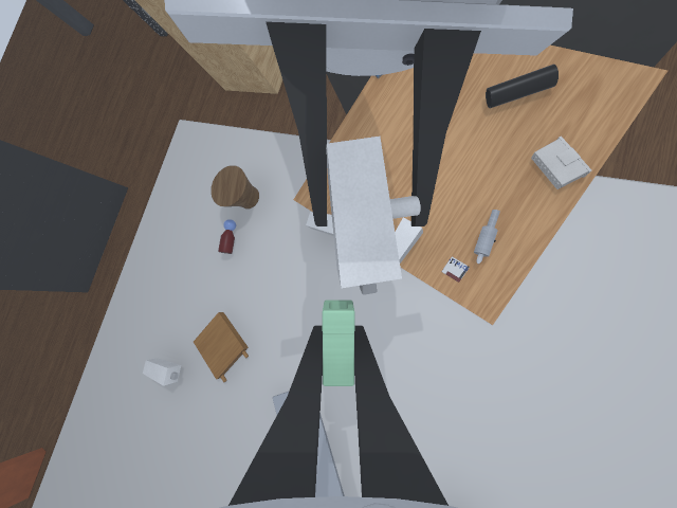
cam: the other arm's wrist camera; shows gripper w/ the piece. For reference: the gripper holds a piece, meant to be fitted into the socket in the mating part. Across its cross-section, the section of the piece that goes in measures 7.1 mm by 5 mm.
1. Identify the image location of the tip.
(368, 290)
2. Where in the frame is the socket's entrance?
(338, 305)
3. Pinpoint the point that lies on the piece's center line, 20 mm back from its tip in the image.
(360, 230)
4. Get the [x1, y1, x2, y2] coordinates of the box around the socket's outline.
[328, 301, 348, 309]
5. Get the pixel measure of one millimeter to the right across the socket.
3.2
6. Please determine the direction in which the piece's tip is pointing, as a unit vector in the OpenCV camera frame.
[0.14, 0.96, 0.24]
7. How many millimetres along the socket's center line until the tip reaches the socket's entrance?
3.7 mm
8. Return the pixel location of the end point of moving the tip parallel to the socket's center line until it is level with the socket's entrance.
(368, 300)
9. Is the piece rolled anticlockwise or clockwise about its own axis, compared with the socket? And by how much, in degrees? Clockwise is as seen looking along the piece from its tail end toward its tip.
Anticlockwise, 3°
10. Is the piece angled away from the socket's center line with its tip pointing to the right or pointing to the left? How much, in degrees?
Right, 8°
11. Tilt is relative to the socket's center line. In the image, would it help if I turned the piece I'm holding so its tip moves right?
No
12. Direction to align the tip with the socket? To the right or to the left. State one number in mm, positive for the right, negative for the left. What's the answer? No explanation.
-9.6
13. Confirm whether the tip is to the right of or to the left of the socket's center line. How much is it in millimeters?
Right, 9.6 mm
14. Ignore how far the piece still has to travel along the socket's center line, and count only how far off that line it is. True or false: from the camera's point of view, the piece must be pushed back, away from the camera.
False
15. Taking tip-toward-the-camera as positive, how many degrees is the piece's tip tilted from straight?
-8 degrees
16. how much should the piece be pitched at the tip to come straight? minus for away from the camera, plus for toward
+8°
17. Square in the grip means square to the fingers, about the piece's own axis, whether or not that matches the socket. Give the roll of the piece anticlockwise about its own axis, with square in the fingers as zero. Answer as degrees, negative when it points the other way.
0
